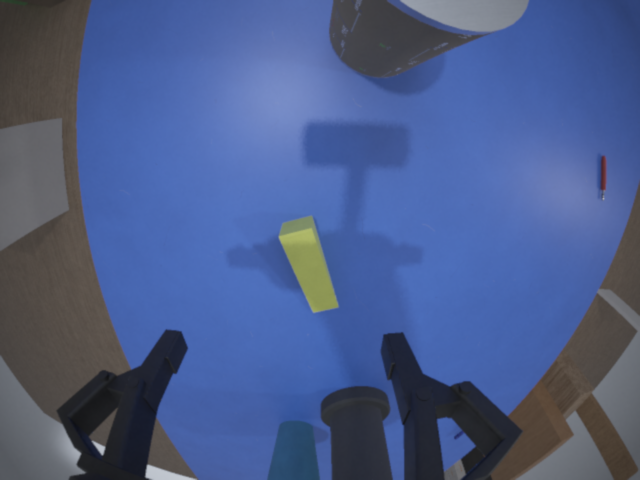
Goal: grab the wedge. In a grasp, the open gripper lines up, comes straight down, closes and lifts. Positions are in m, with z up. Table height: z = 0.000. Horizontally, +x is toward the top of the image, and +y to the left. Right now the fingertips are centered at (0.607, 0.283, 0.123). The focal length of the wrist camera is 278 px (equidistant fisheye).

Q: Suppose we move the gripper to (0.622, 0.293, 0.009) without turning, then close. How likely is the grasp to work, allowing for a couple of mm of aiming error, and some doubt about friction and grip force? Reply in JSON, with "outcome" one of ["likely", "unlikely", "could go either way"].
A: {"outcome": "unlikely"}
